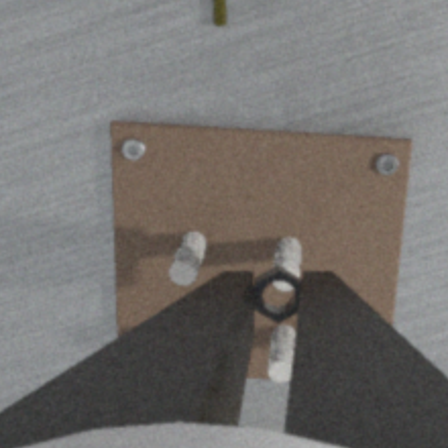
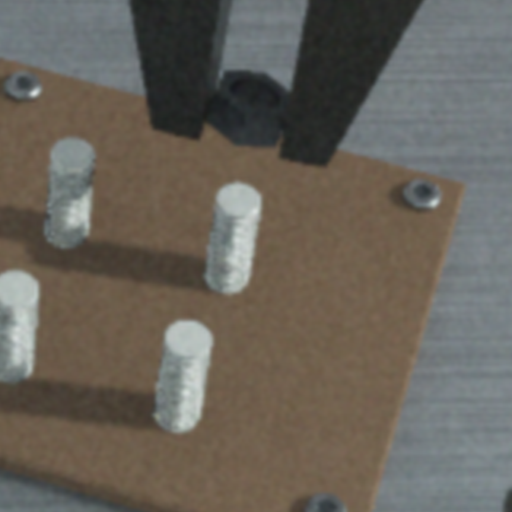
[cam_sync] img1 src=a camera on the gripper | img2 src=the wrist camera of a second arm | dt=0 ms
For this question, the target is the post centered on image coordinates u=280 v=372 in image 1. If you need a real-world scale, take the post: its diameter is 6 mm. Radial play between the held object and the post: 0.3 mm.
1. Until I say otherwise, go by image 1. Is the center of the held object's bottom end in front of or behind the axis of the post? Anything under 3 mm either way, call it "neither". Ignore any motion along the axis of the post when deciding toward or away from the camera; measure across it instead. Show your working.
Image 1: leading end at [277, 290], post at [280, 372]
Image 2: leading end at [244, 125], post at [188, 338]
Let g be the gap along the axis, d the offset away from image 1's camera, and s the offset to the right in image 1
s ≈ -2.5 mm
In image 1 it looks -16.3 mm out along the axis: 0.56 g + 0.83 d + 0.01 s = -16.3
In image 2 it looks 28.0 mm out along the axis: 0.61 g - 0.77 d - 0.15 s = 28.0
Solving: g = 11.1 mm, d = -27.1 mm
=> in front
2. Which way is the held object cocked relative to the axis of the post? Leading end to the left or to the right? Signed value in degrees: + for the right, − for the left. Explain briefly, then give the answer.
Leading end at [277, 290]
10 mm back along its center line: [280, 304]
If it were straight, that would be at [274, 315]
The difference has a component of 5.4 px to the right
At about 5.11 px/mm, that's 5.4 / 5.11 = 1.1 mm
Its tail end leans asin(1.1 / 10) = 6° that way, so its leading end points to the left
=> -6
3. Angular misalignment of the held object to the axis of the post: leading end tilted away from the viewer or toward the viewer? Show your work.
Leading end at [277, 290]
10 mm back along its center line: [280, 304]
If it were straight, that would be at [274, 315]
The difference has a component of 10.8 px toward the viewer
At about 4.48 px/mm, that's 10.8 / 4.48 = 2.4 mm
Its tail end leans asin(2.4 / 10) = 14° that way, so its leading end points away from the viewer
=> away
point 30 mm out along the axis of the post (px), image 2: [212, 180]
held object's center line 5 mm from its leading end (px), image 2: [255, 94]
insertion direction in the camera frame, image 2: [-0.03, 0.65, 0.76]
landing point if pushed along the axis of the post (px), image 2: [235, 180]
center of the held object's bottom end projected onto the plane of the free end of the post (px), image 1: [279, 267]
